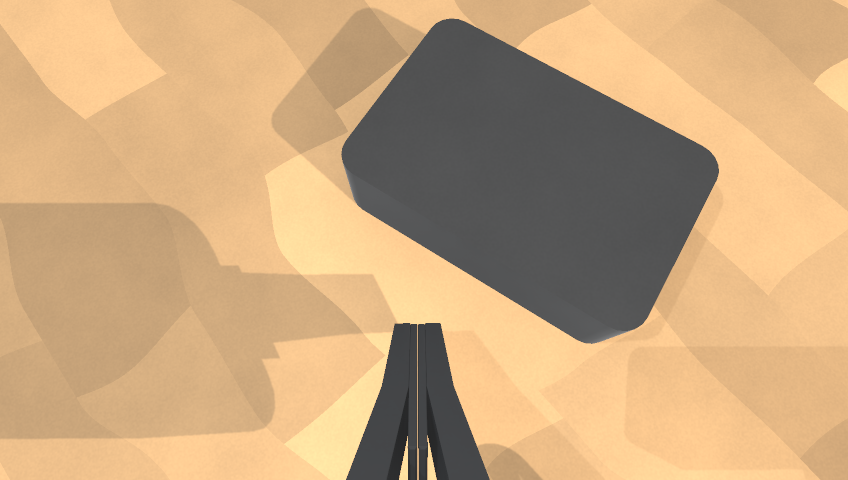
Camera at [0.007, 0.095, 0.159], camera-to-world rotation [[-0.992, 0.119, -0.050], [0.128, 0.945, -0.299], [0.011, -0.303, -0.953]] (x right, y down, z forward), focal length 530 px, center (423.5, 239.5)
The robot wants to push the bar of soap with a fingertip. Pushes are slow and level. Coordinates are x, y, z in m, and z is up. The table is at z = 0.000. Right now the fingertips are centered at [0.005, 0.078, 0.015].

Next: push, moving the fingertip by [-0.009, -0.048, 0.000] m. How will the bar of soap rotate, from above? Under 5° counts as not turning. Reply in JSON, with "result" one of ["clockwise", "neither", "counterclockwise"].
{"result": "clockwise"}
